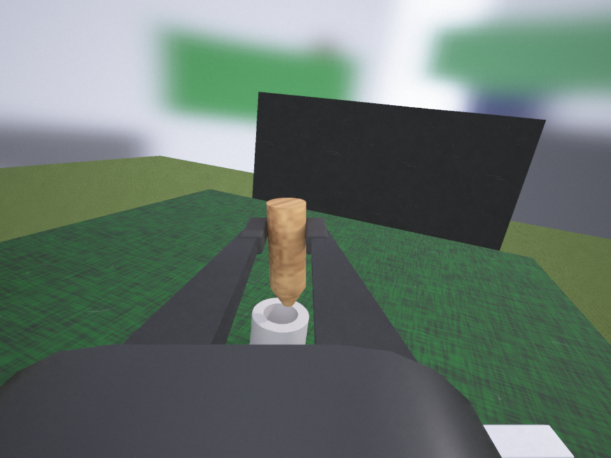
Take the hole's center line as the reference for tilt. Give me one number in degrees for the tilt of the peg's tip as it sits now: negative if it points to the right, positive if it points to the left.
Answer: -7°

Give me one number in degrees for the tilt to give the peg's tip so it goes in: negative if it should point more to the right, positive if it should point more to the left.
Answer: +7°

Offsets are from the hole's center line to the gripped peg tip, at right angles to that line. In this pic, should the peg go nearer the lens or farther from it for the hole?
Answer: Farther

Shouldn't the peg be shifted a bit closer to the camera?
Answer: No

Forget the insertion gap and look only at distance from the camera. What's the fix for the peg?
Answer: Move it away from the camera.

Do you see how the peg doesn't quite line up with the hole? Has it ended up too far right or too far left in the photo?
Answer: It's ended up too far right.

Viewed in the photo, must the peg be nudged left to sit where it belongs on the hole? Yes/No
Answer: Yes

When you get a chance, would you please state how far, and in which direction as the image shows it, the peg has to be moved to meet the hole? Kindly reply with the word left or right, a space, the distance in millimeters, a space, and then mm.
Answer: left 3.8 mm
